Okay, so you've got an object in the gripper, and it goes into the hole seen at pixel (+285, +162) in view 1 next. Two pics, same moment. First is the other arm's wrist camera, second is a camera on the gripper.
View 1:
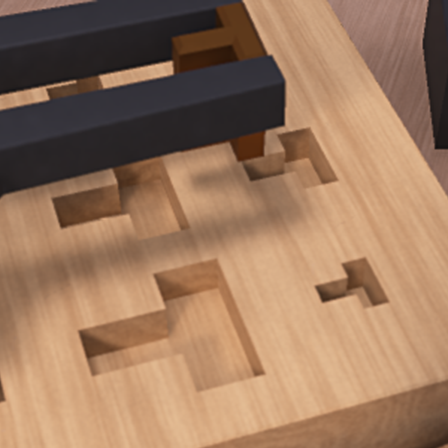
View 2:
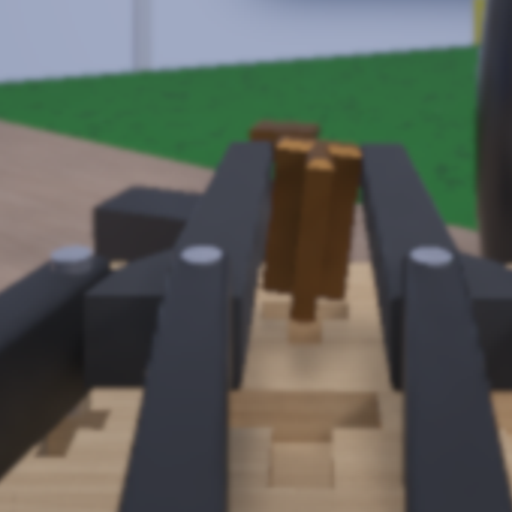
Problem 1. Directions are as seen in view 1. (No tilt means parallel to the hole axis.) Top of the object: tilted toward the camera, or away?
Toward

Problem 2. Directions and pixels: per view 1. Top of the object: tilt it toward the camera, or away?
Away

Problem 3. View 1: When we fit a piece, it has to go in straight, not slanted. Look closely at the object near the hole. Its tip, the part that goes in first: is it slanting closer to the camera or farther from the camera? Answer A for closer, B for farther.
B

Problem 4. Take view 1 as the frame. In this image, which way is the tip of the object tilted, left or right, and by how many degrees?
Left, 2 degrees

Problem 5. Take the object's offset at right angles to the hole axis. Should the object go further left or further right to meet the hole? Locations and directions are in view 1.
right

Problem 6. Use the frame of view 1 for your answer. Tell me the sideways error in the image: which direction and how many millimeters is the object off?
Left, 14.7 mm

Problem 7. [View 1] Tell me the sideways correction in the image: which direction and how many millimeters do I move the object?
Right, 14.7 mm

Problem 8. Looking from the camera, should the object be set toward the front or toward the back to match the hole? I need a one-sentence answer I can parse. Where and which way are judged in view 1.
It should be set toward the back.

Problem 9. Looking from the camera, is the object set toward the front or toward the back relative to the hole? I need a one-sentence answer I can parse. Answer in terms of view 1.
It is set toward the front.
